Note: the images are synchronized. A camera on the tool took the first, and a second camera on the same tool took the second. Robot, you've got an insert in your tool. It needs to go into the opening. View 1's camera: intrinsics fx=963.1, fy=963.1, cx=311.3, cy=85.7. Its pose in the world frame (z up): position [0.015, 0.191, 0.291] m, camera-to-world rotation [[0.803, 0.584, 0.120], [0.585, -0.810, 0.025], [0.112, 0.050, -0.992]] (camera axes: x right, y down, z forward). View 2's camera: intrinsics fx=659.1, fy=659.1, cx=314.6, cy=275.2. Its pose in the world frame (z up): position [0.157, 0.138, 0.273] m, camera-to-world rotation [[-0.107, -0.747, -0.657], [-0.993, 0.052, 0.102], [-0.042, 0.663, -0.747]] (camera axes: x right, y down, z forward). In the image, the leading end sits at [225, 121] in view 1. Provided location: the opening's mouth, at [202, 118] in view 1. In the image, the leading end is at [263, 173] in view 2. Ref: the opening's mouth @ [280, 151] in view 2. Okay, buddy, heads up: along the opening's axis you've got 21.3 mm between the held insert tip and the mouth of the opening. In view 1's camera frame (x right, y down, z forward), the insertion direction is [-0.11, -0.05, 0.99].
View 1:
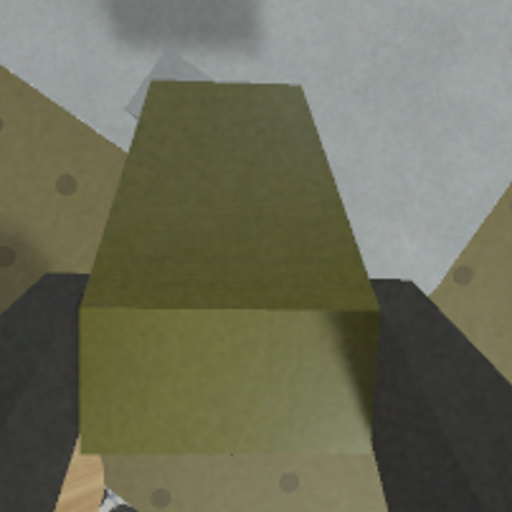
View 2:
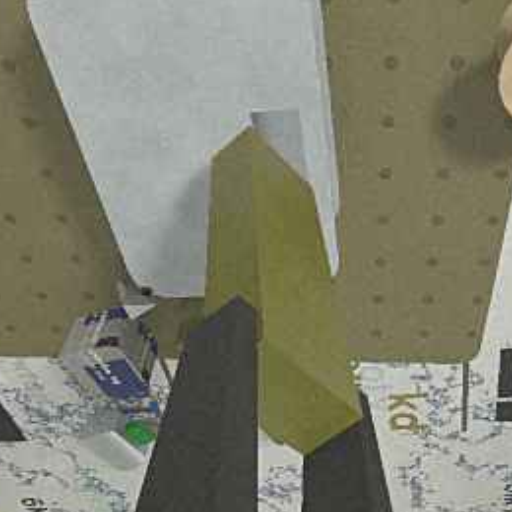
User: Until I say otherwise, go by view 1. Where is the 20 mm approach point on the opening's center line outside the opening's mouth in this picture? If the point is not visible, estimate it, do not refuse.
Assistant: [202, 125]

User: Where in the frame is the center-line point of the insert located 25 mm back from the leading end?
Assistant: [225, 154]

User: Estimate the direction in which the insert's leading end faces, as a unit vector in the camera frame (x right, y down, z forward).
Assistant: [-0.09, -0.23, 0.97]

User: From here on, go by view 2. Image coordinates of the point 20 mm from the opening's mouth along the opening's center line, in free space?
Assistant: [275, 179]

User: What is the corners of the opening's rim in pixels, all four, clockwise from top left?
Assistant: [248, 112], [298, 108], [309, 186], [263, 189]

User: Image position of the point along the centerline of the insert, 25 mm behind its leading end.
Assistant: [266, 208]

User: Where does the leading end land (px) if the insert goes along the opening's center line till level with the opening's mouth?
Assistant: [269, 143]

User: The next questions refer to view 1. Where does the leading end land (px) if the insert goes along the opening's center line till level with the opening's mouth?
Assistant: [223, 114]

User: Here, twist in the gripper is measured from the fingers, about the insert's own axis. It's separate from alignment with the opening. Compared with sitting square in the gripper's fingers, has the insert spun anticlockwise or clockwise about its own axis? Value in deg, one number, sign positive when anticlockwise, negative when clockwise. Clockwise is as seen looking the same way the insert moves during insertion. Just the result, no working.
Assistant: 0

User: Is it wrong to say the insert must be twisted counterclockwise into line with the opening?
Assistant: Yes

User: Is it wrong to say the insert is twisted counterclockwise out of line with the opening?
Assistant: No

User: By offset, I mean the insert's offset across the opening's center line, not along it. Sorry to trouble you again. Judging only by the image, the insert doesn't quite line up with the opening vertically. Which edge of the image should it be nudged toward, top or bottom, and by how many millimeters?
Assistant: Bottom, 1 mm

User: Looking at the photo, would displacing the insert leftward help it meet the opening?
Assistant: Yes

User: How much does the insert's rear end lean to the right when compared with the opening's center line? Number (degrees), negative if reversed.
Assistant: -1

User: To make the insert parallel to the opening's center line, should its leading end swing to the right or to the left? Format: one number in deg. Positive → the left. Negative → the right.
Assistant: 1

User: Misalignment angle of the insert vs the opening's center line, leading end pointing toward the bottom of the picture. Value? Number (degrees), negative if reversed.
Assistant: -10

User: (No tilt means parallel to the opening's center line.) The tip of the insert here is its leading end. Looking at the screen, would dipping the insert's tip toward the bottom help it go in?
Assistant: Yes

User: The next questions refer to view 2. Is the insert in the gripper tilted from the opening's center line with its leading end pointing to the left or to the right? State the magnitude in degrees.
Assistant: 7° left

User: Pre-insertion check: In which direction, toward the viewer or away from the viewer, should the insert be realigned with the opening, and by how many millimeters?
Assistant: Away from the viewer, 2 mm

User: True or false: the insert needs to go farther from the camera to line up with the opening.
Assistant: True
